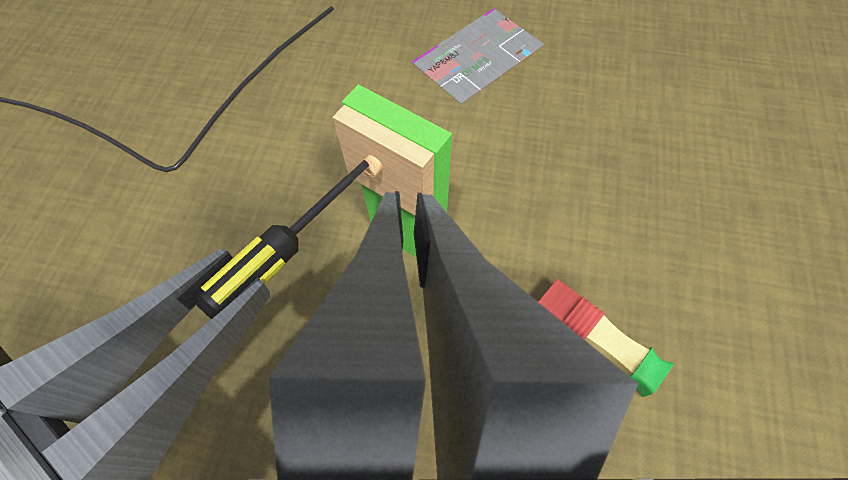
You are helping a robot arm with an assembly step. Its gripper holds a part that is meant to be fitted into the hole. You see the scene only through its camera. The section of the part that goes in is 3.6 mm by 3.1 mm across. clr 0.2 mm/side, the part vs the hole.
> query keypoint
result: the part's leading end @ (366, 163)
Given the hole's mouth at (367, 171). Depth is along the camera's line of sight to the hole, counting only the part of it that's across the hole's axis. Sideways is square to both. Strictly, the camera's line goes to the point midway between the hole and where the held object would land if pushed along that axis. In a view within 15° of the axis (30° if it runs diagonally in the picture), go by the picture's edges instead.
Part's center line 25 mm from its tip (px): (322, 203)
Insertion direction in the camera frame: [0.57, -0.74, 0.35]
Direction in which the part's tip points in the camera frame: [0.63, -0.68, 0.38]
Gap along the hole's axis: 0.4 mm
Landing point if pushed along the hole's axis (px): (366, 162)
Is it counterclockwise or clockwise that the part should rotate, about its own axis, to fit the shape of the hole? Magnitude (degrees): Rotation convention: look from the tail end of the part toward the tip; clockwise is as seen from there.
Can't tell exactly from this view: probably between 20 deg clockwise and 31 deg counterclockwise. I'd look again from closer, or from another side.
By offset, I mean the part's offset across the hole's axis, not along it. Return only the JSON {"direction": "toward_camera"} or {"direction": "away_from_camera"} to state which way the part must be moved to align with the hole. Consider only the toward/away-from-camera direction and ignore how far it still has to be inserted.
{"direction": "away_from_camera"}
